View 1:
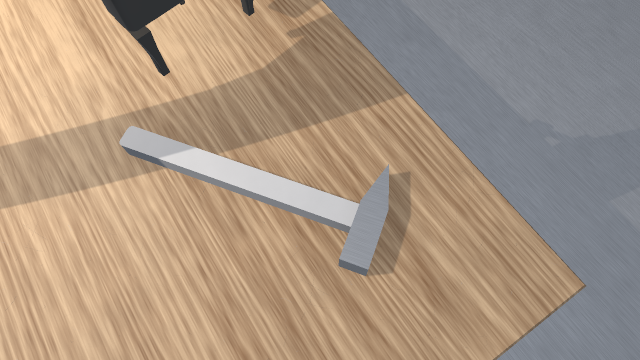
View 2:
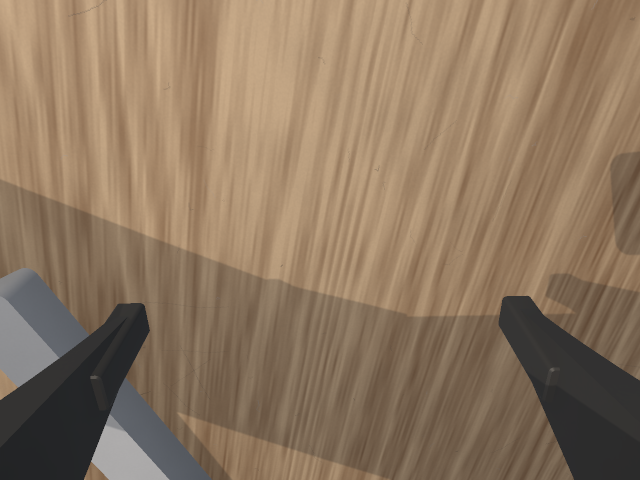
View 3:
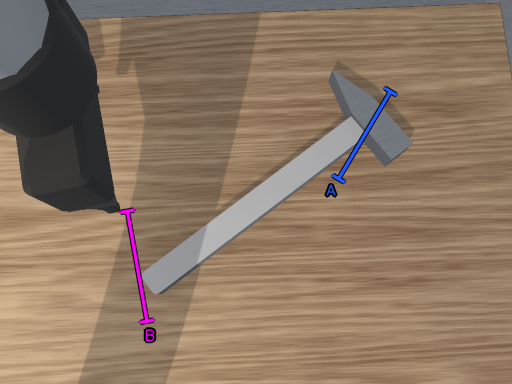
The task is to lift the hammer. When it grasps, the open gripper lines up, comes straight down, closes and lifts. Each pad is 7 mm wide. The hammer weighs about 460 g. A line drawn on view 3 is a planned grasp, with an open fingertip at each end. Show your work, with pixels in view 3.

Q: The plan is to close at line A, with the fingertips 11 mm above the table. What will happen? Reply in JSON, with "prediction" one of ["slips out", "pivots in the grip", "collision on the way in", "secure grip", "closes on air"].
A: Open fingertips: [338, 178] and [390, 91]
Way in: clear.
The fingers overlap it by 15 mm from their tips.
Width at the pads: 31 mm
Once gripped, the pads press on it about 20° from head-on.
Weight: about 460 g
Center of mass: [355, 133], 13 mm horizontally from the middle of where it's gripped
The pads can hold that.
Answer: {"prediction": "secure grip"}
